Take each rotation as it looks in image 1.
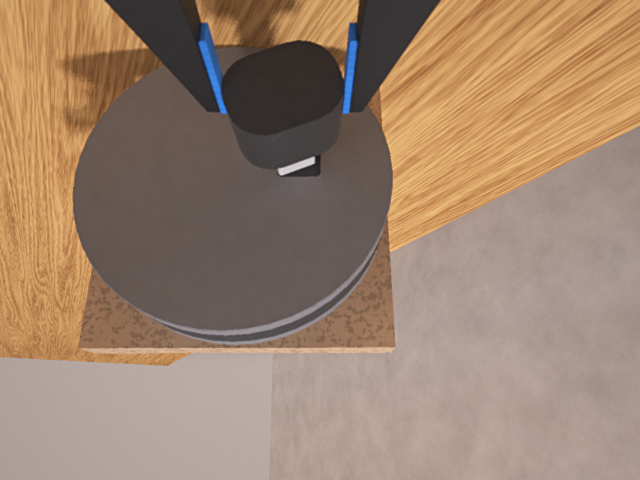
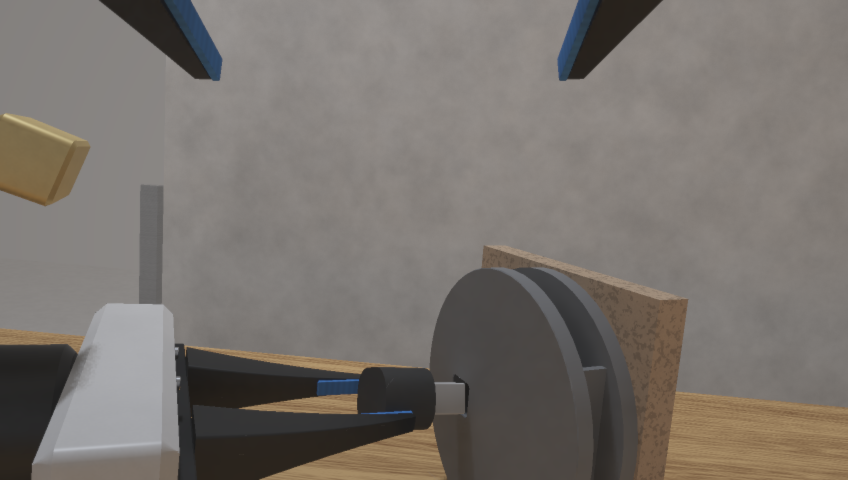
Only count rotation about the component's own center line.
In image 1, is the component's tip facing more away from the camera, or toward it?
away

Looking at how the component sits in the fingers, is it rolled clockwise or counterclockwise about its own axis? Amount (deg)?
counterclockwise, 21 deg

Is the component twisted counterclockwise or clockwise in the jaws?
counterclockwise
